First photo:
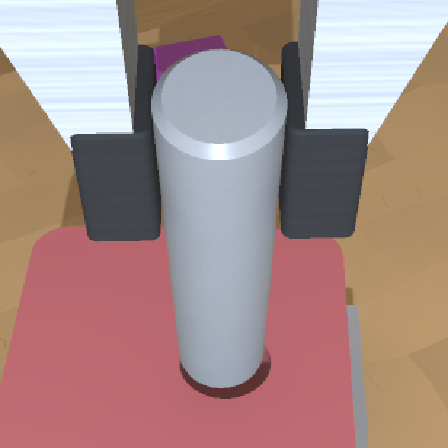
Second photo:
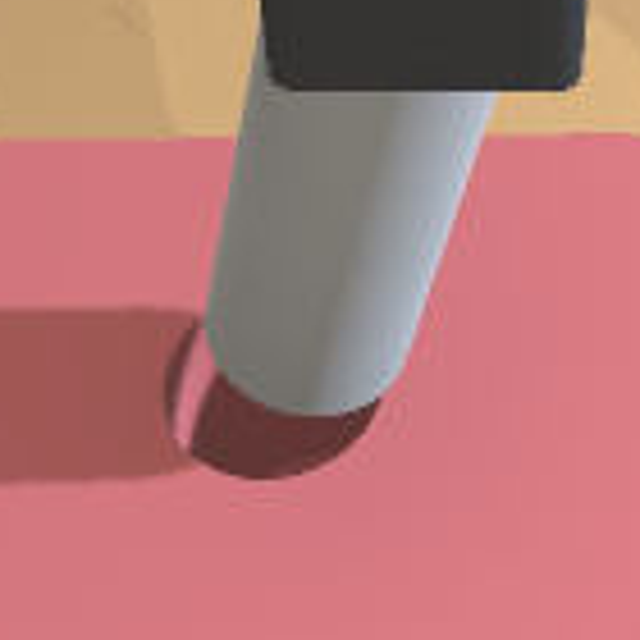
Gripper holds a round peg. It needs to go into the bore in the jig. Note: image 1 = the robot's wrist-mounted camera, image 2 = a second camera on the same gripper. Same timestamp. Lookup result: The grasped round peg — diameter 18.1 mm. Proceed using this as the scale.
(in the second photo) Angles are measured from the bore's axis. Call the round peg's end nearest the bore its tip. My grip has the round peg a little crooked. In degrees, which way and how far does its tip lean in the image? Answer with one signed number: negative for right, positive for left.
16°
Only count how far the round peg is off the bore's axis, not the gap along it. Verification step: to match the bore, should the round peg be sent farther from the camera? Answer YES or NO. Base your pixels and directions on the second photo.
YES
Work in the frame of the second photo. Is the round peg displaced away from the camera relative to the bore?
No
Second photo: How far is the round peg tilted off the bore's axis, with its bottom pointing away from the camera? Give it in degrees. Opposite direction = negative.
5
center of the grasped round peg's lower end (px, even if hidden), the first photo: (221, 351)
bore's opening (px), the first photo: (225, 362)
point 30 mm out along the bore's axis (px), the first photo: (223, 265)
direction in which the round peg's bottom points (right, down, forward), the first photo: [0.01, 0.36, 0.93]
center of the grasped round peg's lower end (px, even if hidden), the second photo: (305, 335)
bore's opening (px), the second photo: (273, 381)
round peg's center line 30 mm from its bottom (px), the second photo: (359, 129)
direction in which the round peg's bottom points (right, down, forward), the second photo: [-0.18, 0.53, 0.83]
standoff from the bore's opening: 9 mm
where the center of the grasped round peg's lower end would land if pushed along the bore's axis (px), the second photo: (319, 386)
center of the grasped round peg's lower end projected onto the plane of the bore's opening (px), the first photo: (221, 377)
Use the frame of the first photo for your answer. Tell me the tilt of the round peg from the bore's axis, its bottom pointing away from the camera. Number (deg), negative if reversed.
17
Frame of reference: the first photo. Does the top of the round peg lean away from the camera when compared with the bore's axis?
no
